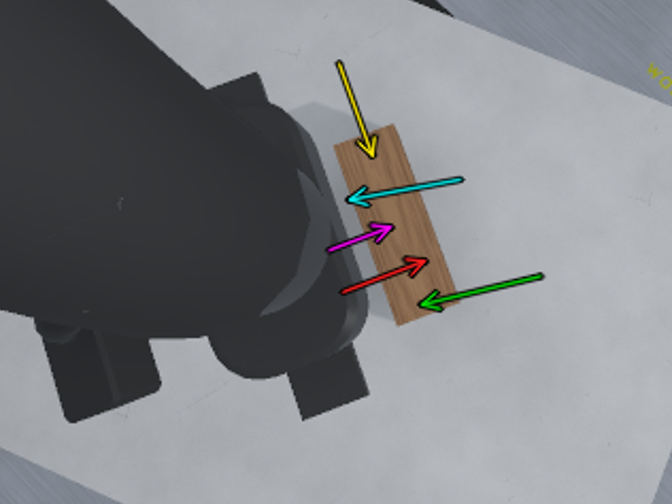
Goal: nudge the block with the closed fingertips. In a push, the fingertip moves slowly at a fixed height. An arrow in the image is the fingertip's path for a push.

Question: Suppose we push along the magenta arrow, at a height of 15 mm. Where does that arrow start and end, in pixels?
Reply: From (329, 250) to (390, 227)

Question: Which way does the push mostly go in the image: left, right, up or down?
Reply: right

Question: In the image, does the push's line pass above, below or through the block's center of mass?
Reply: Through it

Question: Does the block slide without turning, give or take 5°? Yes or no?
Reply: Yes
